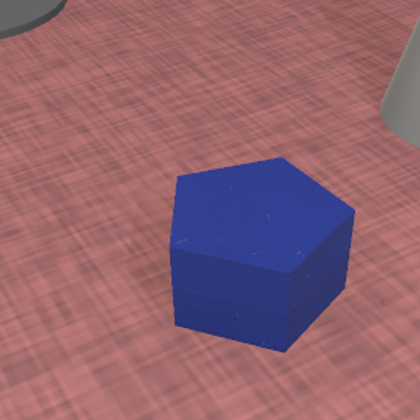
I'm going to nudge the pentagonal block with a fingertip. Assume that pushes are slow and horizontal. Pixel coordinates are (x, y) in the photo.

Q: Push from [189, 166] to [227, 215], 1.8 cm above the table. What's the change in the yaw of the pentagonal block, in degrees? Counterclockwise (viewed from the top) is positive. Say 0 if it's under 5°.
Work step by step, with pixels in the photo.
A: In the photo, it goes mostly down.
The center of mass is at [253, 250]. Projected to the push's height, it's at [253, 241].
The push's line passes through the center of mass.
Pushing down, through the center of mass, slides it with almost no turn.
Answer: 0
